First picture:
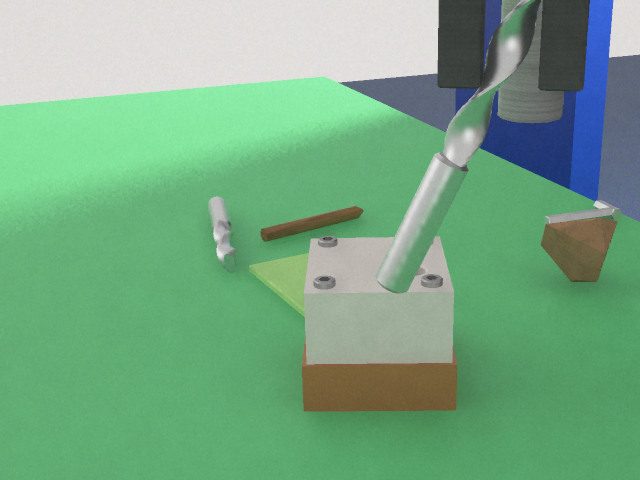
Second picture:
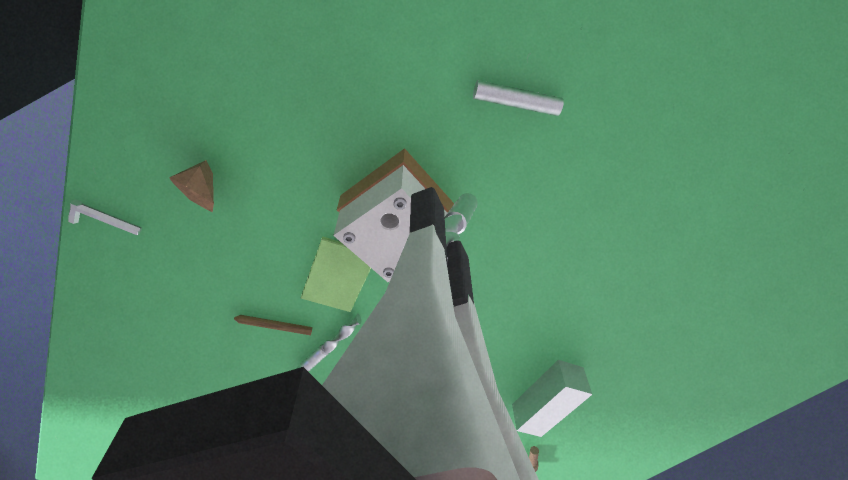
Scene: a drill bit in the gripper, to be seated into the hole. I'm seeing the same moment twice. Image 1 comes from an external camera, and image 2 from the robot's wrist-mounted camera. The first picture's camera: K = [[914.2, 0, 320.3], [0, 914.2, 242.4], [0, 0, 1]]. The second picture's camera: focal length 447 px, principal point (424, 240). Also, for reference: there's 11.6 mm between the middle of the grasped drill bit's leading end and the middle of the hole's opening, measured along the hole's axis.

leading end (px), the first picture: (390, 285)
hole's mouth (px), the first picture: (410, 269)
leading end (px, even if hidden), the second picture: (467, 202)
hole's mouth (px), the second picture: (389, 221)
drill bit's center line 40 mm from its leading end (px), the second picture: (451, 227)
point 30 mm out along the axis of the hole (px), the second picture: (385, 263)
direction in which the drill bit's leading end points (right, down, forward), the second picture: [0.23, -0.30, 0.93]
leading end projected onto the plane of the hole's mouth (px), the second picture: (465, 188)
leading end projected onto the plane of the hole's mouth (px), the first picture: (390, 329)

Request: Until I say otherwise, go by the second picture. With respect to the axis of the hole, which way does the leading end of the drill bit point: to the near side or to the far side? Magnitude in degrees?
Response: far side, 21°

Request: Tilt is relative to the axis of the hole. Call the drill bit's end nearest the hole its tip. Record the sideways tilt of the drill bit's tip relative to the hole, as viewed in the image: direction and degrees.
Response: Right, 13°

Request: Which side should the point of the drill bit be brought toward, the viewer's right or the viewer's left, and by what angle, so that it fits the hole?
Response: The viewer's left, 13°

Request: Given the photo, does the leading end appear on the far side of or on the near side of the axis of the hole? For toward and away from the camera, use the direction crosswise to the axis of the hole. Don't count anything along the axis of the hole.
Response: near side

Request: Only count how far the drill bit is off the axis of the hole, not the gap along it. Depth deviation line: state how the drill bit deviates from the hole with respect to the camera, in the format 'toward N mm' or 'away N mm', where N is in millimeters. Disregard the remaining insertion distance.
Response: toward 18.5 mm

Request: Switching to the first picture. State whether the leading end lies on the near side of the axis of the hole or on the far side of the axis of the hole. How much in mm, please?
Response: near side, 39.7 mm
